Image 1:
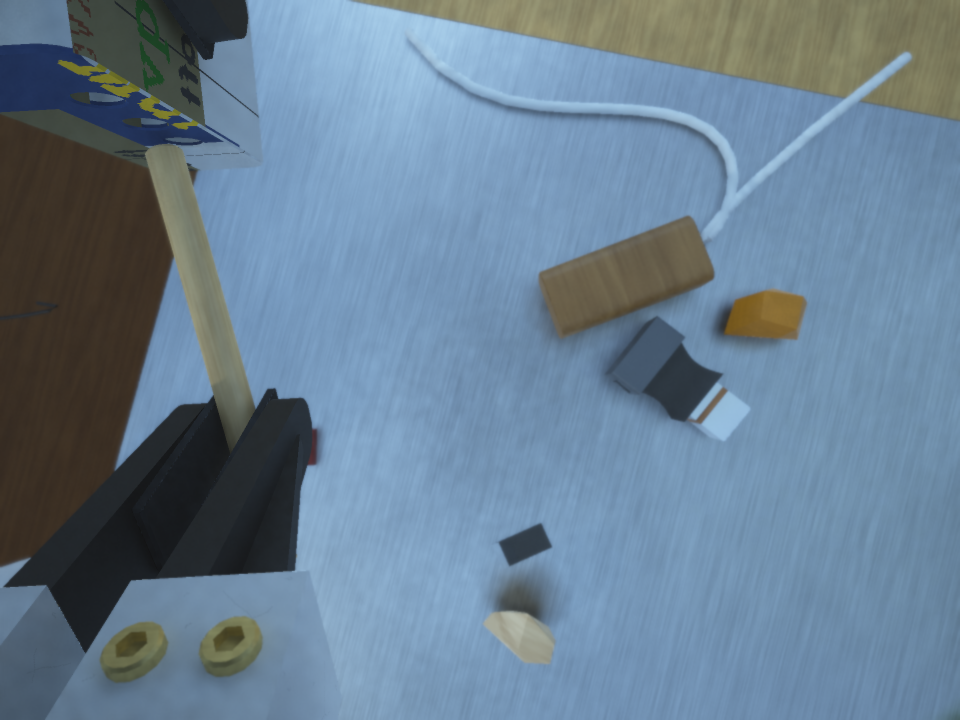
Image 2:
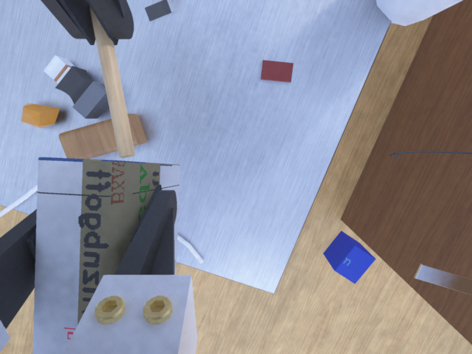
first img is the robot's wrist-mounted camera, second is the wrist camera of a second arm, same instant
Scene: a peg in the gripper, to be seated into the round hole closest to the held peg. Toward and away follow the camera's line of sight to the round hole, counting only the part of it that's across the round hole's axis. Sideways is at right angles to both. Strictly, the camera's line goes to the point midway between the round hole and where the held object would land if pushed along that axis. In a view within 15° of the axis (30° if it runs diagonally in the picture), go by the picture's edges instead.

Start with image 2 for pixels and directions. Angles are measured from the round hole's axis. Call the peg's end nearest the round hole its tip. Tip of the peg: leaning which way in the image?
Right

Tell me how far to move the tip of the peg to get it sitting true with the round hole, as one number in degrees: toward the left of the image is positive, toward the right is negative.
12°

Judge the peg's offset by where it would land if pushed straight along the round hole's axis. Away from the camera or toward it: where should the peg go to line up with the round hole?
Away from it
